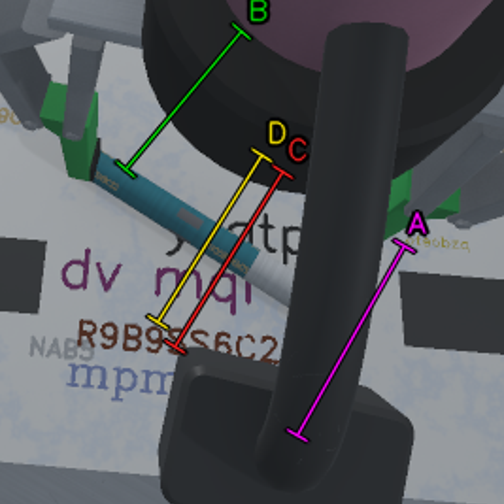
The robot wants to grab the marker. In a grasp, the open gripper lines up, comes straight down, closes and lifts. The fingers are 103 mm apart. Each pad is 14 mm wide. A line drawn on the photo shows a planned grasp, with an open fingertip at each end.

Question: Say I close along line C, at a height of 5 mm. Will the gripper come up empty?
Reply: No.
